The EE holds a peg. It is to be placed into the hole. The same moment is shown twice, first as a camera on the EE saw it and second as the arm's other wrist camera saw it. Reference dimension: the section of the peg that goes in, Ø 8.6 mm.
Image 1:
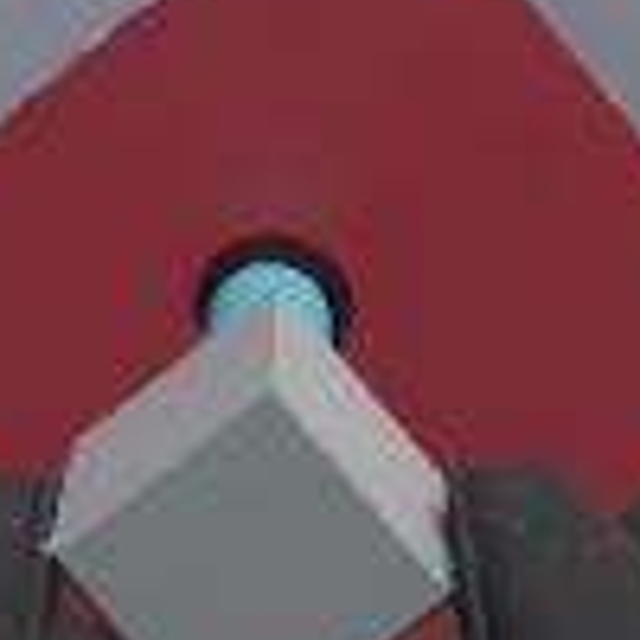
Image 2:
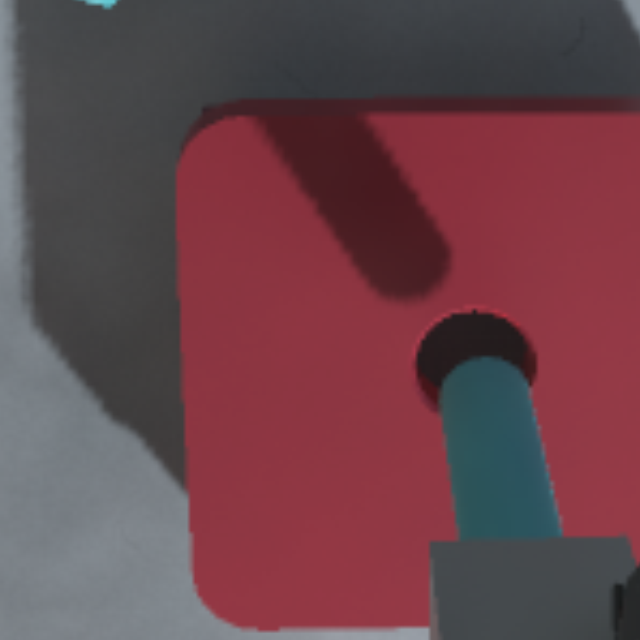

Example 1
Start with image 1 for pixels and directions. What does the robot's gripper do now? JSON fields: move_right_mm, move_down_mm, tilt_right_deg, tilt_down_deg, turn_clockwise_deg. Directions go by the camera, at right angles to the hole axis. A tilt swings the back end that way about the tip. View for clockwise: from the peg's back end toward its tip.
{"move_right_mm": 0.0, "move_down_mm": 0.8, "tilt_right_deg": 0, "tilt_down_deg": 0, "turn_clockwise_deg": 0}
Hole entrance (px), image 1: (270, 316)
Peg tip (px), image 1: (268, 323)
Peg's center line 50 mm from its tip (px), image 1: (257, 493)
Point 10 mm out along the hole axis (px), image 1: (268, 343)
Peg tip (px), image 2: (484, 399)
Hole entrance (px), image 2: (473, 366)
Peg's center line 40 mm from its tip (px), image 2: (524, 611)
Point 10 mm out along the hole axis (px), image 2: (481, 409)
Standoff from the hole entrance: 7 mm
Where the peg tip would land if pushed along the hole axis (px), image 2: (479, 370)
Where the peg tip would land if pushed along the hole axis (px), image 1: (269, 306)
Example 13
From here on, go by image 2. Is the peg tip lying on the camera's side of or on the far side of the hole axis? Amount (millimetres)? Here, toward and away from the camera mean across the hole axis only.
Far side, 1 mm
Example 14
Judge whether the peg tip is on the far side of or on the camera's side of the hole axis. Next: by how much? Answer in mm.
Far side, 1 mm
